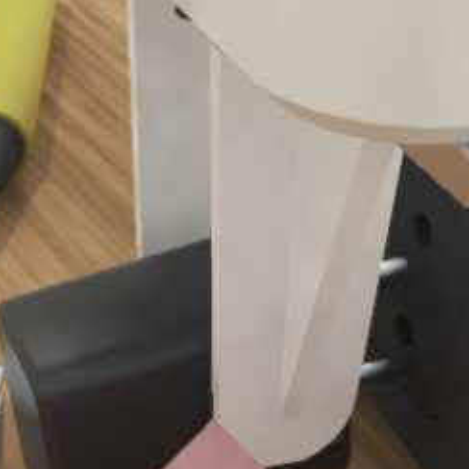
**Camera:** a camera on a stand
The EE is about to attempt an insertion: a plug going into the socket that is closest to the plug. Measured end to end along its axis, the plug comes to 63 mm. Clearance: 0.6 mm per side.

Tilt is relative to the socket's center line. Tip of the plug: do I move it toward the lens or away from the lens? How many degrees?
Away from the lens, 5°
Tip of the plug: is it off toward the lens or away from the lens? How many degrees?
Toward the lens, 5°
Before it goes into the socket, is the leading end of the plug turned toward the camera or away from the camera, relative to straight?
toward
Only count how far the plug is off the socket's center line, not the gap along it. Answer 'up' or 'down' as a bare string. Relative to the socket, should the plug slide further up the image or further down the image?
up
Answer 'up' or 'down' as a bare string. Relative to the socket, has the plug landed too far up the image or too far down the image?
down
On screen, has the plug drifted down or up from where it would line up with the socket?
Down
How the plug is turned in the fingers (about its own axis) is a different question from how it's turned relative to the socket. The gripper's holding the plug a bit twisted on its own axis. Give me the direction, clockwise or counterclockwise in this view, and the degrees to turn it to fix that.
Counterclockwise, 4°
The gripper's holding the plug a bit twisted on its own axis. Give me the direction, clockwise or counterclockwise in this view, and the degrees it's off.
Clockwise, 4°
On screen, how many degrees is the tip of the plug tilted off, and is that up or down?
9°, up
